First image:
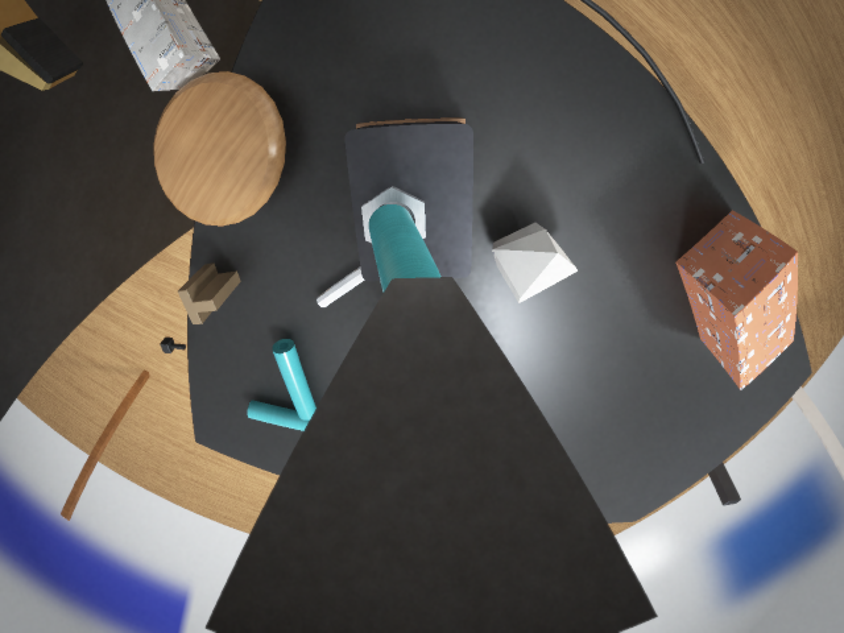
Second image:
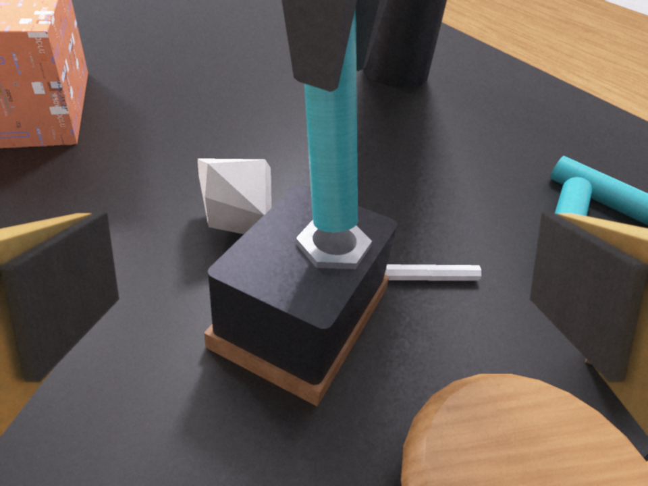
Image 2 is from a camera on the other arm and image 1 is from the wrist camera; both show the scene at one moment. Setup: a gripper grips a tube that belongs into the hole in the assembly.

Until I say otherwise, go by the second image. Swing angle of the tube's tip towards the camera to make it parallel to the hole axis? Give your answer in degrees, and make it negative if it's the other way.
-11
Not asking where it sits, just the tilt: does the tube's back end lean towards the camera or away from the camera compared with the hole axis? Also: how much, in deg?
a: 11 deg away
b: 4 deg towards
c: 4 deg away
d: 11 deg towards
a
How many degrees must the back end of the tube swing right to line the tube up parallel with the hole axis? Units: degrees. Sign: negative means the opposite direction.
9
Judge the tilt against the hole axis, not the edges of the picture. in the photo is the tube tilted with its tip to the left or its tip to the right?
right
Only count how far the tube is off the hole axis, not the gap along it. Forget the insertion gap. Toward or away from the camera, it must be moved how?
Away from the camera
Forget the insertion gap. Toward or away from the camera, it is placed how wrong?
Too much toward the camera
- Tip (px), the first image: (390,224)
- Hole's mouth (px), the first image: (394,222)
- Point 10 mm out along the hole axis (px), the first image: (392,228)
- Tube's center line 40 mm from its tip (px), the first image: (406,268)
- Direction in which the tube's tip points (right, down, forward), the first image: [-0.23, -0.64, 0.73]
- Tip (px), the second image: (335,221)
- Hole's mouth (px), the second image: (334,239)
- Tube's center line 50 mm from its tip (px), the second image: (331,117)
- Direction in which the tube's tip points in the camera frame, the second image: [0.04, 0.87, 0.50]
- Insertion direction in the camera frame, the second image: [-0.10, 0.74, 0.66]
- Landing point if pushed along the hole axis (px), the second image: (332,244)
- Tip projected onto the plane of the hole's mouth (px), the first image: (392,215)
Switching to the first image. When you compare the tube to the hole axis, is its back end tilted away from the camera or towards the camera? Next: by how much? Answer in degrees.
Away, 3 deg
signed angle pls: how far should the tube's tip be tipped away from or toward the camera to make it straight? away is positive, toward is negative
+3°
